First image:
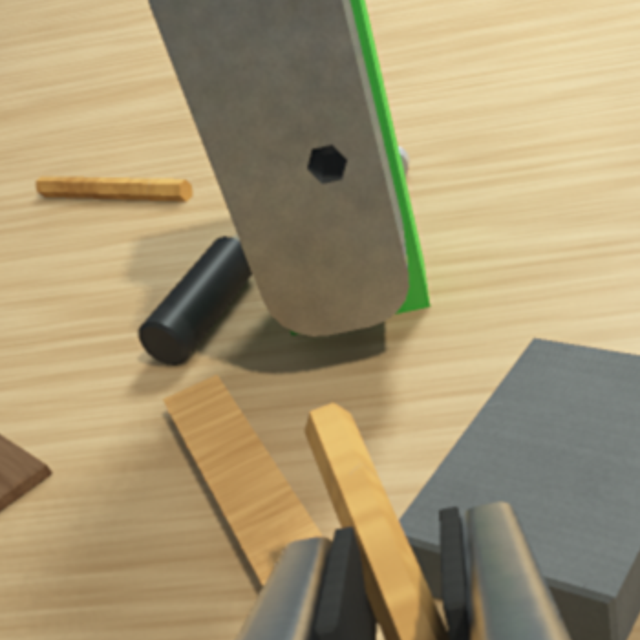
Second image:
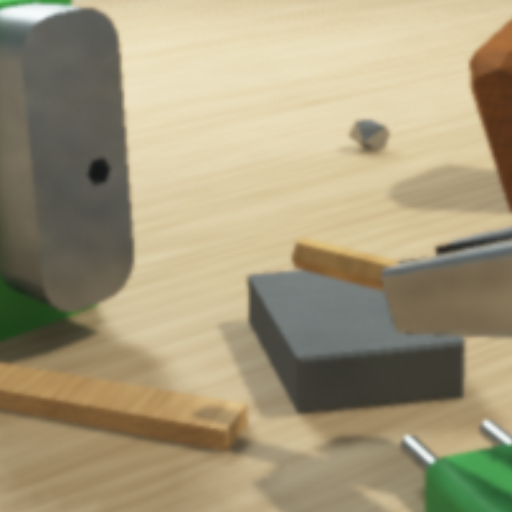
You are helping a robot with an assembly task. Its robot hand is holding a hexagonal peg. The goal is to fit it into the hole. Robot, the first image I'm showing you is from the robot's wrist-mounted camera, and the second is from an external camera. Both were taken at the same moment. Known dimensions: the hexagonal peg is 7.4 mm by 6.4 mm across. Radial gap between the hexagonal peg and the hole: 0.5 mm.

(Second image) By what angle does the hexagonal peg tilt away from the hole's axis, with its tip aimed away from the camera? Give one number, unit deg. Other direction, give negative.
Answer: -16
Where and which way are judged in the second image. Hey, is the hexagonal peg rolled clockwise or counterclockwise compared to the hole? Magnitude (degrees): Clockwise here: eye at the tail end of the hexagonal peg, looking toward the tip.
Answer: 0 deg
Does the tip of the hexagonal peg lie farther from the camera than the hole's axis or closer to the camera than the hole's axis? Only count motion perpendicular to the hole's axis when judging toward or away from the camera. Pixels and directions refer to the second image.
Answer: farther
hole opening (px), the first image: [327, 164]
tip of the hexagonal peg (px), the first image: [327, 422]
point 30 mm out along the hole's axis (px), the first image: [325, 234]
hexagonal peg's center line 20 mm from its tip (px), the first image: [366, 515]
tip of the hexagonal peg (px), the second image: [298, 252]
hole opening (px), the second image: [99, 171]
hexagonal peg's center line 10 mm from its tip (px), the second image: [338, 262]
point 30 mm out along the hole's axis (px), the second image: [170, 189]
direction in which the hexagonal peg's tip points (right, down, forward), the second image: [-0.79, -0.23, 0.57]
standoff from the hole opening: 74.8 mm
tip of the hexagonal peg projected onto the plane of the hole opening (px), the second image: [97, 196]
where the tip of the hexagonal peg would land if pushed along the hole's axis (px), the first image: [330, 198]
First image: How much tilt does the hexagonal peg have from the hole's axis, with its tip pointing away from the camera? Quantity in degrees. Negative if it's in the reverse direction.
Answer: -1
